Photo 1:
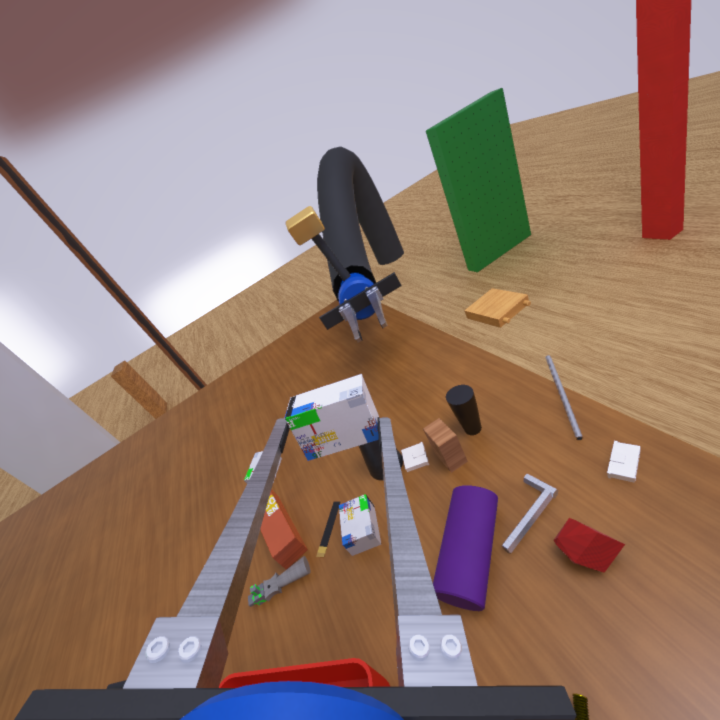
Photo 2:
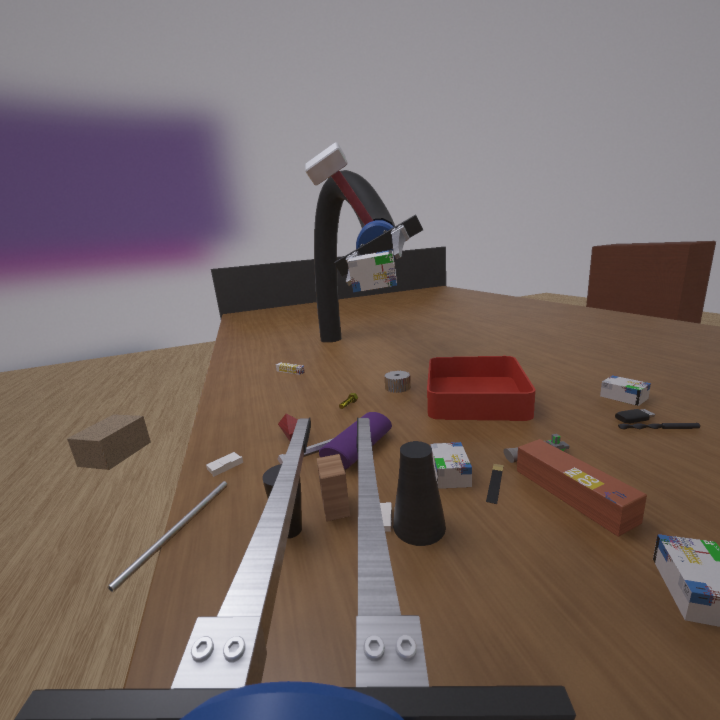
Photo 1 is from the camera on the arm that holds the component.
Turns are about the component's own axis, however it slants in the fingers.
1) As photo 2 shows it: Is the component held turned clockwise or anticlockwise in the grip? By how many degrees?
clockwise, 20 deg

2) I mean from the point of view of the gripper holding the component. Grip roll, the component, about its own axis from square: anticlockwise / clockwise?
anticlockwise

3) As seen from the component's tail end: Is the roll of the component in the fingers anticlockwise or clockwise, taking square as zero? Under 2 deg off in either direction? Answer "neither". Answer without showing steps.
anticlockwise

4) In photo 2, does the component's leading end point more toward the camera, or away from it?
toward
